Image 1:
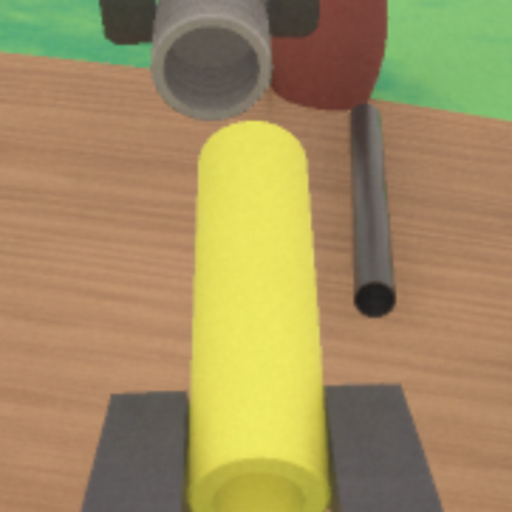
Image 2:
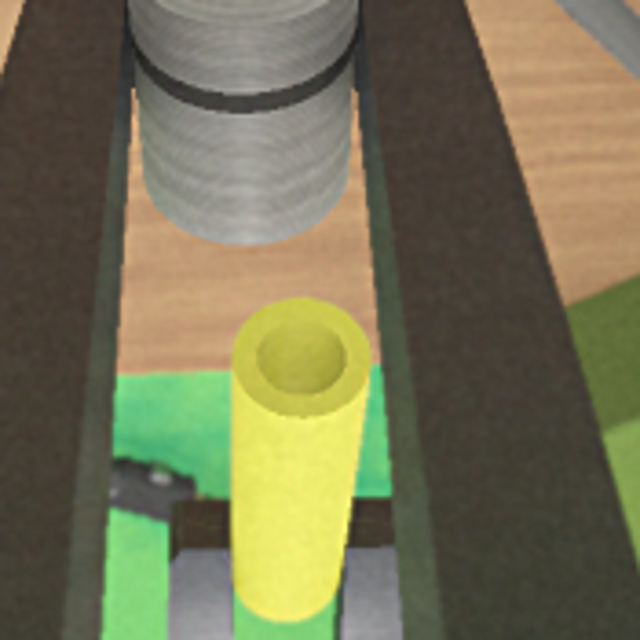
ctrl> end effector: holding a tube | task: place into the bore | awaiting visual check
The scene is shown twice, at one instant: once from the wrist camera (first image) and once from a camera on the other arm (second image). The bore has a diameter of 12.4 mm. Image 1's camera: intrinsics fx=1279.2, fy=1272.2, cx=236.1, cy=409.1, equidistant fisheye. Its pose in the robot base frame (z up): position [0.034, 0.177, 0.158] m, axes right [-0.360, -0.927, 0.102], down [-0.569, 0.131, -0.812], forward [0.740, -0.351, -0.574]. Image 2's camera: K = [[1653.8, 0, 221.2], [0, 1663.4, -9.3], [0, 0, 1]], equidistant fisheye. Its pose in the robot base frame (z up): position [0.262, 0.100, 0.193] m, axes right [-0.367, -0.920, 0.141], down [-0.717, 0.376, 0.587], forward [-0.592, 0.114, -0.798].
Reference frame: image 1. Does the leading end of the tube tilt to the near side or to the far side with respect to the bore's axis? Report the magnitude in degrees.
Near side, 5°

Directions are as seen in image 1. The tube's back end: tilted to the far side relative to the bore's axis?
Yes

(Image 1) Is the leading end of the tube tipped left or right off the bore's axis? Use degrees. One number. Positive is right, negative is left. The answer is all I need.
1
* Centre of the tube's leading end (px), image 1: [252, 166]
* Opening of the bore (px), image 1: [211, 69]
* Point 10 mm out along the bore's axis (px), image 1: [211, 105]
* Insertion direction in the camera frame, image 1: [-0.02, -0.66, 0.75]
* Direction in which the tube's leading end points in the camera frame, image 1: [0.00, -0.72, 0.69]
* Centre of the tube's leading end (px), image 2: [301, 357]
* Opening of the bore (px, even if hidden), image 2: [245, 167]
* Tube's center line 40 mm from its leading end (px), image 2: [288, 541]
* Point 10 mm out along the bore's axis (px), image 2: [247, 250]
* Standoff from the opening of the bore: 25 mm
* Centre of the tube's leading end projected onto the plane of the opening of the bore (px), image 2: [306, 166]
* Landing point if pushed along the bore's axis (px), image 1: [247, 68]
